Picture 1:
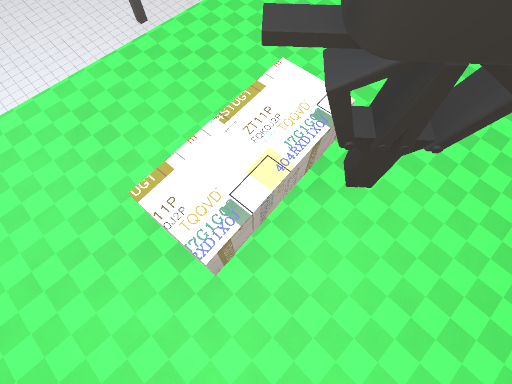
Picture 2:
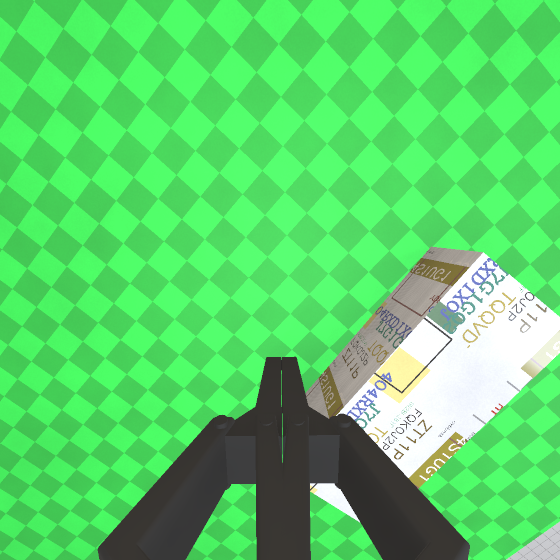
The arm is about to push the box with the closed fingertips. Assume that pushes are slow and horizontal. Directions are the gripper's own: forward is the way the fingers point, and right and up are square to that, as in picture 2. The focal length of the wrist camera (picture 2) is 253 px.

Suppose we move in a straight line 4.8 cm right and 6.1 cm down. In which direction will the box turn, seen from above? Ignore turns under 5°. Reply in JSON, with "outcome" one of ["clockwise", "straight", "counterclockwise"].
{"outcome": "counterclockwise"}
